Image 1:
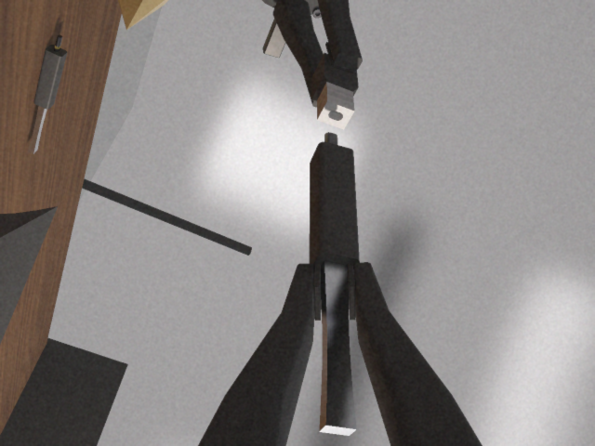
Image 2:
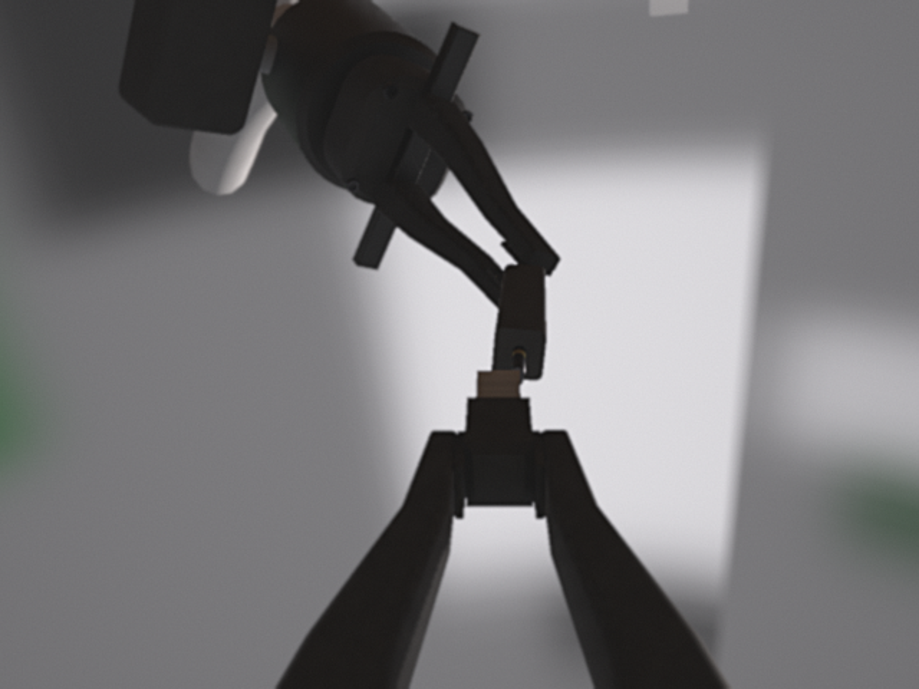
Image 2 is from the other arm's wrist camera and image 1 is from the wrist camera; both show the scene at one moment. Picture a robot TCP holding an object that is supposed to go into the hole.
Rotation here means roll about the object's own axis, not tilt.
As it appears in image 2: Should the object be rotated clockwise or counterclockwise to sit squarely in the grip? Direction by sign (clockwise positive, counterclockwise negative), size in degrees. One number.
21.2
